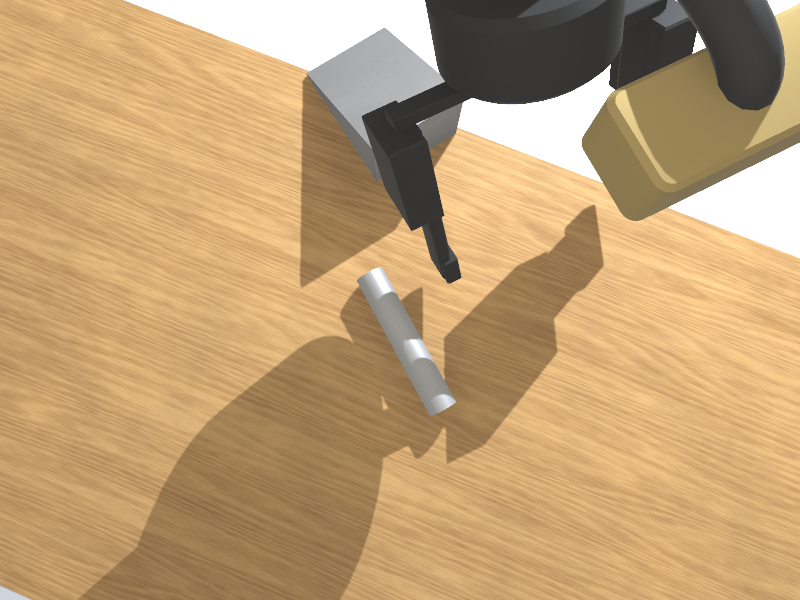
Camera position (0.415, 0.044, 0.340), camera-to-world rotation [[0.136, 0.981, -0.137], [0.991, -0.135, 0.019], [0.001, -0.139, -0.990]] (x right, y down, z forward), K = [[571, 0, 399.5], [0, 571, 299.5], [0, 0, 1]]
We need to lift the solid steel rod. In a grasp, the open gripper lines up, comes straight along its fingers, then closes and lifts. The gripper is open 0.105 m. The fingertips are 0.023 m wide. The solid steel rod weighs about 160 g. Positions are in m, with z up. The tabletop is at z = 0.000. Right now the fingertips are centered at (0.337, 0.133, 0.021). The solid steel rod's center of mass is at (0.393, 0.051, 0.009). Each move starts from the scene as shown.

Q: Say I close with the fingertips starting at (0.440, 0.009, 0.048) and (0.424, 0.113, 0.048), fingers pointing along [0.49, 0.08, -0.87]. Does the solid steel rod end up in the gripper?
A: No

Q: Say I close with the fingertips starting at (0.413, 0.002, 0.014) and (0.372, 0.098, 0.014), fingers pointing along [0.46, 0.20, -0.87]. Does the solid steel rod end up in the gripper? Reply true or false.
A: true

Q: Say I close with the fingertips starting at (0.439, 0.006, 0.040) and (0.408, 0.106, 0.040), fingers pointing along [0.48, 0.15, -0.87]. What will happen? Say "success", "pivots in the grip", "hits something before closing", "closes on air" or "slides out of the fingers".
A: closes on air

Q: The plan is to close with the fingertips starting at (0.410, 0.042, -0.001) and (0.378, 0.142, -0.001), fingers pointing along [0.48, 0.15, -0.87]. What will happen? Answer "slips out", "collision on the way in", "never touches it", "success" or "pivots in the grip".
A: collision on the way in

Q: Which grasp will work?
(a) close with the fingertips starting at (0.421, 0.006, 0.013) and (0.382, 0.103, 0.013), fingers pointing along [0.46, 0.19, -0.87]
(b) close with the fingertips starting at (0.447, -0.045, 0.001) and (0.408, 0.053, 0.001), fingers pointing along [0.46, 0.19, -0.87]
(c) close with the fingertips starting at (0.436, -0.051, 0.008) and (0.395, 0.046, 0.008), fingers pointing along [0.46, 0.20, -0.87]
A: (a)
